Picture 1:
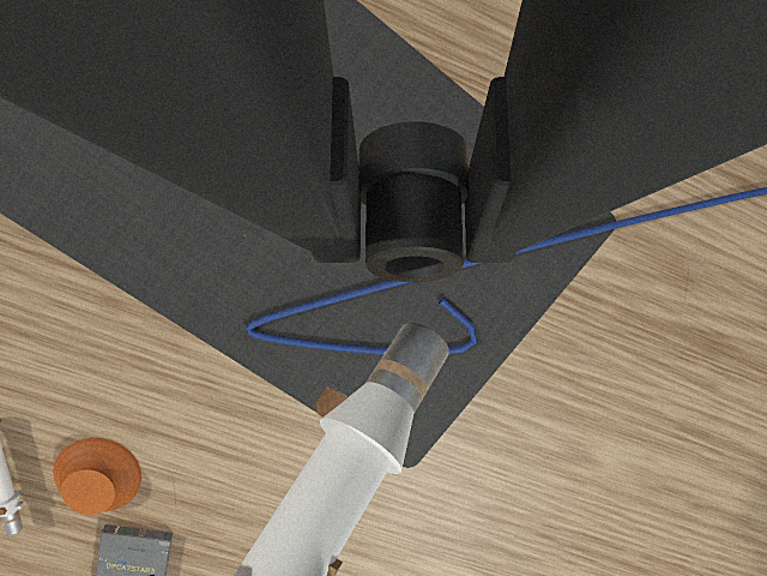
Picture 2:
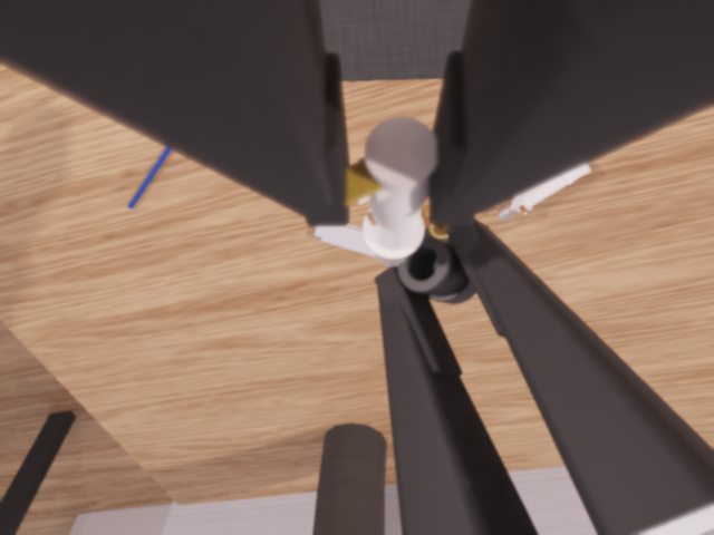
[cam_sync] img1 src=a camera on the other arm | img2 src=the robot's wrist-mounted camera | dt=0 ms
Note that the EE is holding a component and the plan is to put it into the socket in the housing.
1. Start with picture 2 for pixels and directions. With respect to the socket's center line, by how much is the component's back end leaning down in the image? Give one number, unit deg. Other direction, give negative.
-14
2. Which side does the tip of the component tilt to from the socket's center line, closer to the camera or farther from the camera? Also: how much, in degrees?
farther, 29 degrees
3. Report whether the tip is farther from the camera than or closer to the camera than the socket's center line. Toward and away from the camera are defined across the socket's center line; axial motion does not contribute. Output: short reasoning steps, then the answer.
Picture 2: tip at (391, 250), socket at (421, 263)
Picture 1: tip at (425, 339), socket at (414, 267)
Let g be the gap along the axis, d the offset away from picture 2's camera, and s the offset downward in picture 2
s ≈ -0.9 mm
In picture 2 it looks 9.8 mm out along the axis: 0.49 g + 0.87 d = 9.8
In picture 1 it looks 13.0 mm out along the axis: 0.94 g + 0.26 d - 0.22 s = 13.0
Solving: g = 12.4 mm, d = 4.3 mm
So: farther
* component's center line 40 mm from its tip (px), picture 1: (301, 541)
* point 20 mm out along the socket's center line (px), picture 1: (415, 376)
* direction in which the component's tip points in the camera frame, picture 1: [0.50, -0.74, 0.45]
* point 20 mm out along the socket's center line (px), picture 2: (388, 253)
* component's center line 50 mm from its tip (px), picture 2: (397, 193)
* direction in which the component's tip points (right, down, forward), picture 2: [0.01, 0.22, 0.97]
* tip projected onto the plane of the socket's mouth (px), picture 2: (411, 257)
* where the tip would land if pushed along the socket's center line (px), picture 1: (424, 274)
